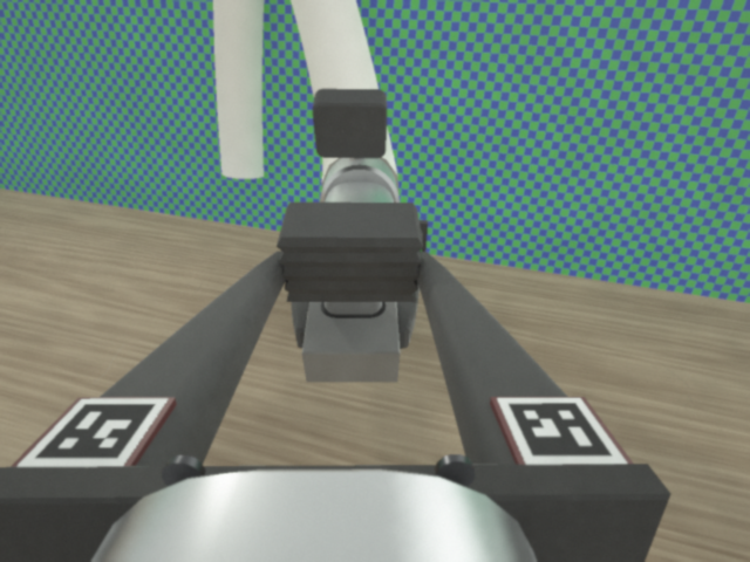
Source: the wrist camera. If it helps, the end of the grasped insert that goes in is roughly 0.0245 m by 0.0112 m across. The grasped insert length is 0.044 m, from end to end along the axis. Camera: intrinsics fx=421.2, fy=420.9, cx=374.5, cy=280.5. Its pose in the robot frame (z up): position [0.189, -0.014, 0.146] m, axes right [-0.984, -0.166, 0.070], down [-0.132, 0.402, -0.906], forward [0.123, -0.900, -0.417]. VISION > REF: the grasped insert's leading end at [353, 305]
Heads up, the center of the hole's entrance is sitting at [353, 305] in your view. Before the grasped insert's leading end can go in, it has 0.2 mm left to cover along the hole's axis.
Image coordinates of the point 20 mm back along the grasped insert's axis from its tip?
[352, 270]
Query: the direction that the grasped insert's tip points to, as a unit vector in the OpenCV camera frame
[-0.02, 0.74, 0.67]
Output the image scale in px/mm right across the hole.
2.3
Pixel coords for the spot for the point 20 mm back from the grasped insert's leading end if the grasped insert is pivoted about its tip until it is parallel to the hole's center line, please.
[352, 270]
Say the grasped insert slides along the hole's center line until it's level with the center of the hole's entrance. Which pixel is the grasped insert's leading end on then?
[353, 305]
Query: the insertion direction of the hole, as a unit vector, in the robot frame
[0.00, -0.31, -0.95]
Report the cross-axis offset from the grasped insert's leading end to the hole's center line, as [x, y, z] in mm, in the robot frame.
[0.0, 0.0, 0.0]
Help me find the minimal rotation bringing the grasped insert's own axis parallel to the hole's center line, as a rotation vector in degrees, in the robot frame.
[0, 0, 0]
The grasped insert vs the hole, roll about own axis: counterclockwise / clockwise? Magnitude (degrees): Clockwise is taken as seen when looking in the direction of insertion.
0 deg
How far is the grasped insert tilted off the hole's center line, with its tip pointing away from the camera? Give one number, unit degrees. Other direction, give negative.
0
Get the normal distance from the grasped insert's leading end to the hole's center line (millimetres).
0
